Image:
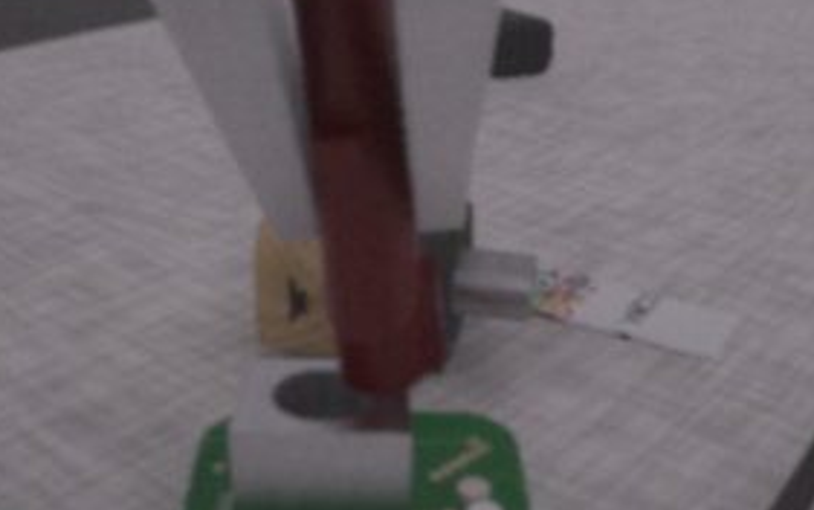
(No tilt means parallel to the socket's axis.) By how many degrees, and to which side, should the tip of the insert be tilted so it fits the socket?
6° to the left

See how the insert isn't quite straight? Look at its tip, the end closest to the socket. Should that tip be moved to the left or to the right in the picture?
Left

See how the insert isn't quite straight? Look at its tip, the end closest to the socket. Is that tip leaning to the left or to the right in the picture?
Right

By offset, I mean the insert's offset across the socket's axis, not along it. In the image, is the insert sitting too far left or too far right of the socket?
Right

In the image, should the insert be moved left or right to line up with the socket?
Left

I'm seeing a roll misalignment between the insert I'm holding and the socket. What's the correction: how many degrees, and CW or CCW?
6° CCW

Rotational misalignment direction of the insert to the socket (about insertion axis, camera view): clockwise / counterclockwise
clockwise

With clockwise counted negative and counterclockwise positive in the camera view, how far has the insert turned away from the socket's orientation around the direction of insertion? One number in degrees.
-6°

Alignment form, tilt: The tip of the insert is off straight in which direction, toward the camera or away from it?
The tip is off straight by 6° away from the camera.

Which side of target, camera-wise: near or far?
Far.
